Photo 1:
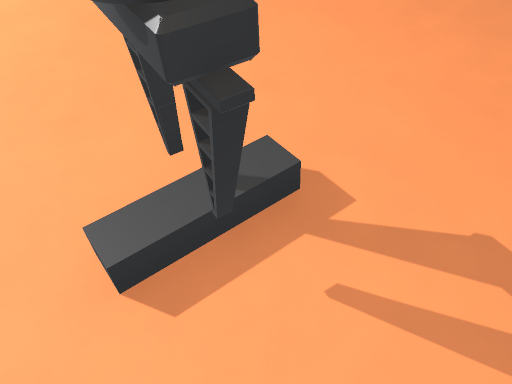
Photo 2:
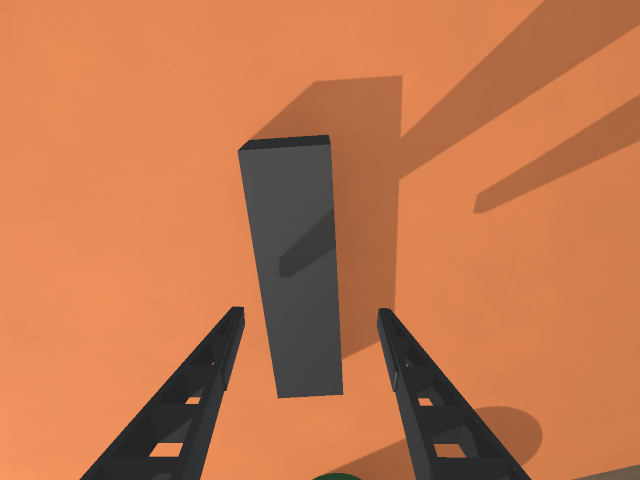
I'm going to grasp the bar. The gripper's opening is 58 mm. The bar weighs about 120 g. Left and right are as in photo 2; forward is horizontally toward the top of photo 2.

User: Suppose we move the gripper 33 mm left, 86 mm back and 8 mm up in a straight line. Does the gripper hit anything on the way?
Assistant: No.
